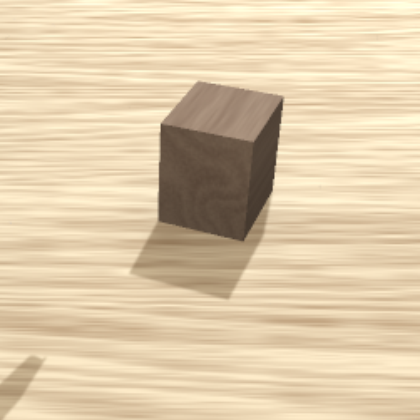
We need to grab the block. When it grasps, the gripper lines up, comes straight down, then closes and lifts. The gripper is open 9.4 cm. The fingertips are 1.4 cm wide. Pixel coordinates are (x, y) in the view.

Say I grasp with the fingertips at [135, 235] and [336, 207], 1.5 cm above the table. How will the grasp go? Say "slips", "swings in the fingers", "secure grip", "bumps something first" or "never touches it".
slips
